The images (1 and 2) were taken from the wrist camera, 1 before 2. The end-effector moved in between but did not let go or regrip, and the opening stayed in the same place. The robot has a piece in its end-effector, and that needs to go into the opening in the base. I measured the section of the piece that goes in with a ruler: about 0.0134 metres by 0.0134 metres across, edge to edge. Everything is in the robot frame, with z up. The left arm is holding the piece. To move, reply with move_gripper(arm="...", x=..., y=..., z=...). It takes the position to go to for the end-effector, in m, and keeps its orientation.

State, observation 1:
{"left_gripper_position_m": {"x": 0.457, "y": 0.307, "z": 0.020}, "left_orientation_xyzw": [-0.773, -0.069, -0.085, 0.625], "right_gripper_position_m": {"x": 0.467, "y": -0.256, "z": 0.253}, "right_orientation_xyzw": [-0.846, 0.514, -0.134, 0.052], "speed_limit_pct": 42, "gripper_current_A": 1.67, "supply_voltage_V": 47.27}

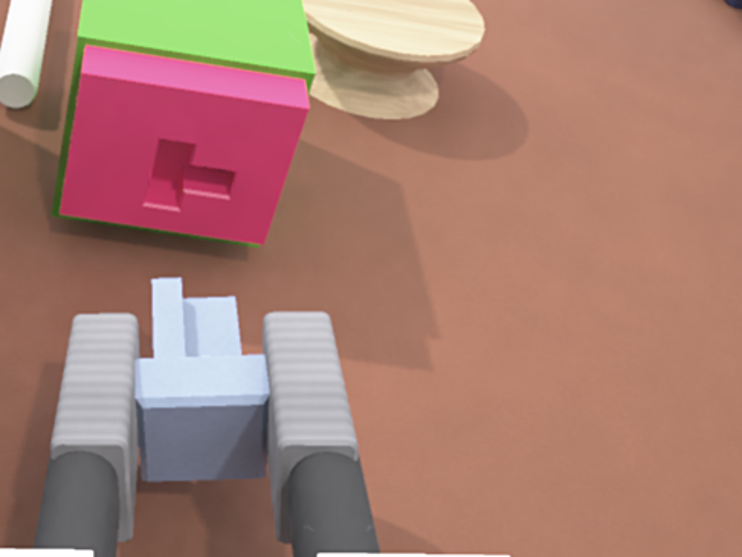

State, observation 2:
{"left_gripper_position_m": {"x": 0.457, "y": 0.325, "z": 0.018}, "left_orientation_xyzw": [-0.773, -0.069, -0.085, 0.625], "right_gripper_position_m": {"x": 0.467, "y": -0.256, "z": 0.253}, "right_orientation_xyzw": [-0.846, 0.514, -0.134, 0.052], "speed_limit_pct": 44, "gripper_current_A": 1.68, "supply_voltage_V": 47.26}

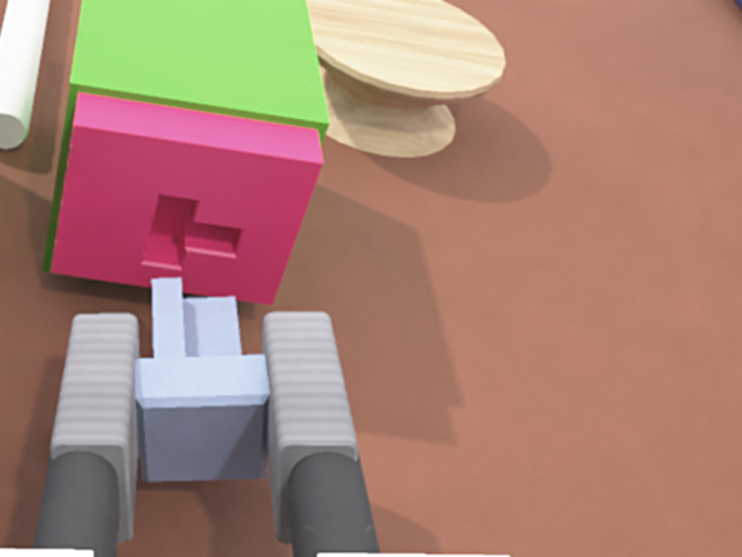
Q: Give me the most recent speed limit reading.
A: 44%
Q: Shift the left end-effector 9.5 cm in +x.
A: move_gripper(arm="left", x=0.552, y=0.325, z=0.018)
